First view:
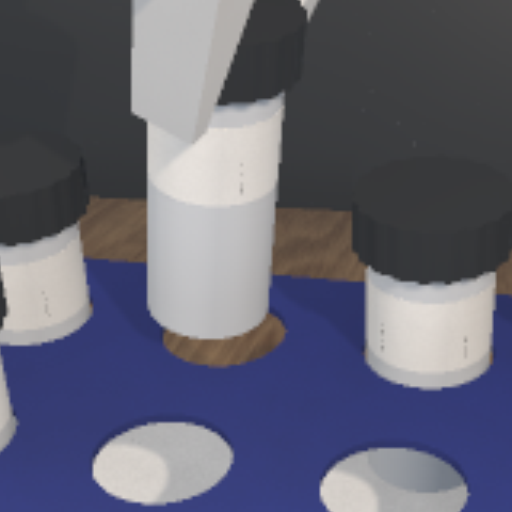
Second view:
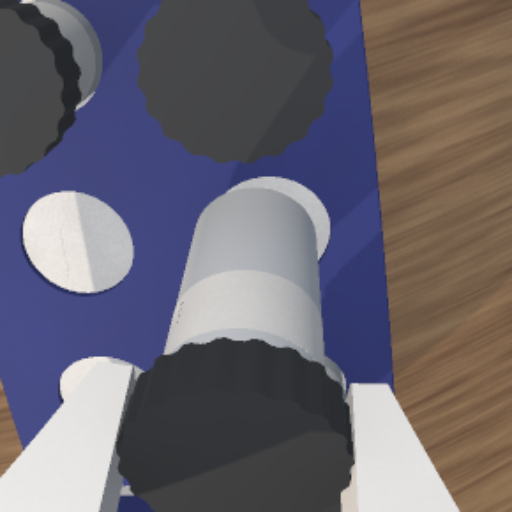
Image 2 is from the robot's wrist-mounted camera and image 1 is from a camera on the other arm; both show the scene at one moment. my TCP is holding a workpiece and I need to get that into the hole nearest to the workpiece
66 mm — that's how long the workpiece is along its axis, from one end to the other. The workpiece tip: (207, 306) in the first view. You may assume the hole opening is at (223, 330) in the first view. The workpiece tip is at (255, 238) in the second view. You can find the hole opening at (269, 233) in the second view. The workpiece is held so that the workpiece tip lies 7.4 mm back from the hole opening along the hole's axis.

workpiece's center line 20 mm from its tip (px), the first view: (211, 226)
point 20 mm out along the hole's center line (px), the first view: (217, 249)
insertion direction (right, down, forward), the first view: [0.05, 0.80, 0.59]
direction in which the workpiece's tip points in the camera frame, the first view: [-0.05, 0.77, 0.64]
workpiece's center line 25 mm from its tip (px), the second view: (249, 305)
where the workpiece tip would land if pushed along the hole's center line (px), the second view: (256, 225)
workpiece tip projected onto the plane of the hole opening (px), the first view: (210, 335)
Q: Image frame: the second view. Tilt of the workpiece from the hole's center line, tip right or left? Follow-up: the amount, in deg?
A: right, 0.5°
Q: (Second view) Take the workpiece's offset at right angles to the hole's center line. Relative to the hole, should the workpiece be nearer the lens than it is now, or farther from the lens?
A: Farther
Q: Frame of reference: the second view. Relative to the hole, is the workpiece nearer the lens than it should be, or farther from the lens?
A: Nearer
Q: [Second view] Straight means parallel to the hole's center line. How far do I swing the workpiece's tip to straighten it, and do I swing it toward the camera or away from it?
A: 6.8°, away from the camera
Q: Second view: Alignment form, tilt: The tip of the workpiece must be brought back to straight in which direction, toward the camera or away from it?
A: The tip must be brought back 6.8° away from the camera.
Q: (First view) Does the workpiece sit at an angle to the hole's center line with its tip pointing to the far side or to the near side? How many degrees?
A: far side, 3.6°
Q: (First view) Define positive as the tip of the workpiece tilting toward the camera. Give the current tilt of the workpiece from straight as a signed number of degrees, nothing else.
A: -3.6
